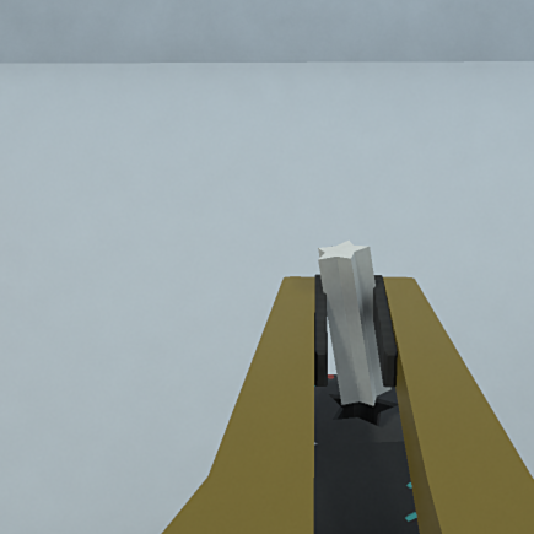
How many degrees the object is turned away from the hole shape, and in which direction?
4° clockwise

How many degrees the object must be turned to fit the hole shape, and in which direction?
4° counterclockwise

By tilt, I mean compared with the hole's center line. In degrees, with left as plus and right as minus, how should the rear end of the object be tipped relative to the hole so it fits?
-9°

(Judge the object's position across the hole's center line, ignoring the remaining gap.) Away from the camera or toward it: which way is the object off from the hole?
toward

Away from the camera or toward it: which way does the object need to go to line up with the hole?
away

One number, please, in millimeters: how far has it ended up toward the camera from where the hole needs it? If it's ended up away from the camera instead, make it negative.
+3 mm
